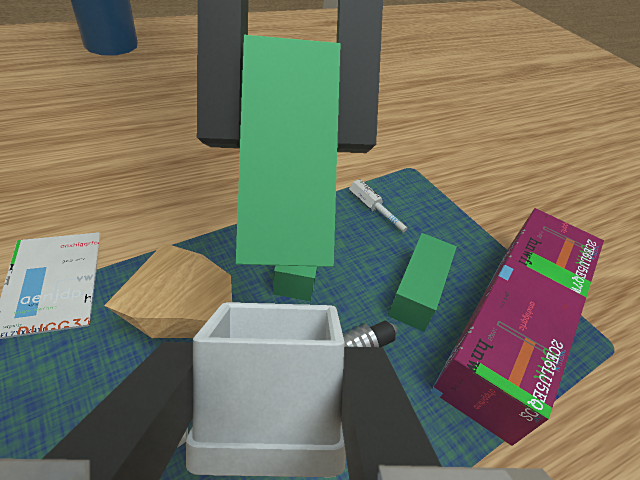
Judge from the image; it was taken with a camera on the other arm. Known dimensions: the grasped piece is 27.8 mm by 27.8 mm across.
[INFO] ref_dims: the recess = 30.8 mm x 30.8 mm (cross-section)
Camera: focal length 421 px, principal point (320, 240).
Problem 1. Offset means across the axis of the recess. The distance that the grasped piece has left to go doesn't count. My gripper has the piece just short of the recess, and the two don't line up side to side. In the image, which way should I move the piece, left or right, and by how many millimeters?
Left, 2.3 mm

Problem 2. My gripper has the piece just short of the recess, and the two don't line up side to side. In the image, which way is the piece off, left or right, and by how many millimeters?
Right, 2.3 mm

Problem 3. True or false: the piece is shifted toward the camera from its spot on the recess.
False

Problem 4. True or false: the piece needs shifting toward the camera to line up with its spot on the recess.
True

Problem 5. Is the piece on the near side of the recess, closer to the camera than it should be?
No

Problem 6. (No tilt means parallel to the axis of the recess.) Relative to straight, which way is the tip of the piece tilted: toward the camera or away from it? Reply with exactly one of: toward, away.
toward

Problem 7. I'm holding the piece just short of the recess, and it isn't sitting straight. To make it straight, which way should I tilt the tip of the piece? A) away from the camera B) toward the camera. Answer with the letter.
A

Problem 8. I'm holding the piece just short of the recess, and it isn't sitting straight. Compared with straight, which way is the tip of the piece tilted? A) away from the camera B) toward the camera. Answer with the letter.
B
